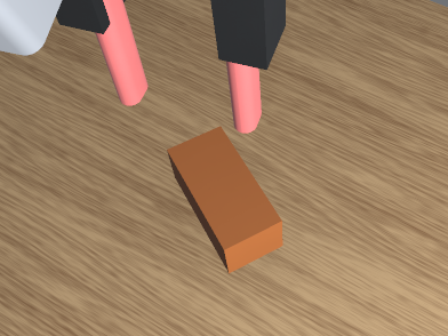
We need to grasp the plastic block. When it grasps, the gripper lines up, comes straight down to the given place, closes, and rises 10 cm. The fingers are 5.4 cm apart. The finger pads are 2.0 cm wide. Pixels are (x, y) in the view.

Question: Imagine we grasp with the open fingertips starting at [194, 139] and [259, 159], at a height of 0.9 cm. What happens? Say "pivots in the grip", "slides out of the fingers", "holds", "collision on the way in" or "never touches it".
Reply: slides out of the fingers
